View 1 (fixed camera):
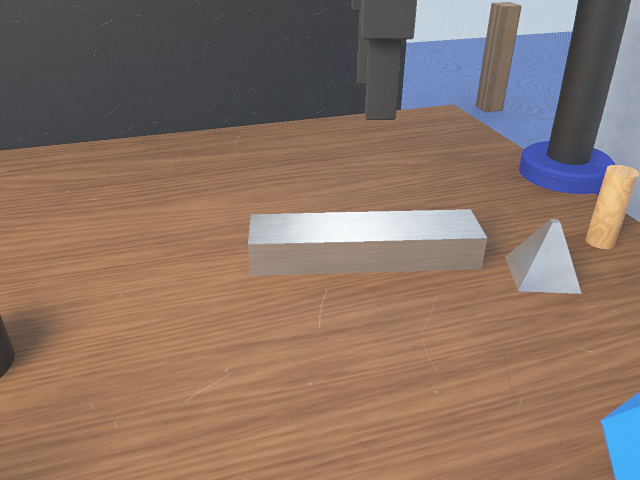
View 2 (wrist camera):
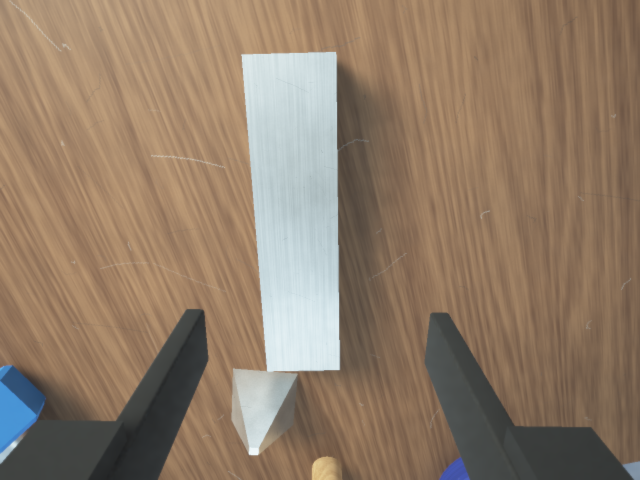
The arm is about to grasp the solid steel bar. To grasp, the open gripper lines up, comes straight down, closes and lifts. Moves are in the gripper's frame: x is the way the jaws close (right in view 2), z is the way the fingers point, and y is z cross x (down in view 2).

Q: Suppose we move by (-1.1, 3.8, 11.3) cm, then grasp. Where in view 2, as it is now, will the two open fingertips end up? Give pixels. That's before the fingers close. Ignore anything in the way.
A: (241, 286) and (356, 287)

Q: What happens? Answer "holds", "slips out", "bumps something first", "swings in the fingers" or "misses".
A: swings in the fingers

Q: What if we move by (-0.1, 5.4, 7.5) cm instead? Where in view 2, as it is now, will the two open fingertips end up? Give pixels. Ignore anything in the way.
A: (249, 344) and (380, 346)

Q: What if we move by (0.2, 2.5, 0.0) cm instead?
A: (218, 395) and (424, 398)

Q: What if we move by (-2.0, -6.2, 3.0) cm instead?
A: (159, 129) and (365, 132)

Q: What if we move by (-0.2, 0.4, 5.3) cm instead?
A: (234, 277) and (392, 280)

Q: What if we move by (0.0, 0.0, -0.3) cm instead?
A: (205, 338) and (428, 342)

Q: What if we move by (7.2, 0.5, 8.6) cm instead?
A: (386, 255) and (520, 257)

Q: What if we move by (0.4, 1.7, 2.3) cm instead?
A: (236, 339) and (417, 342)
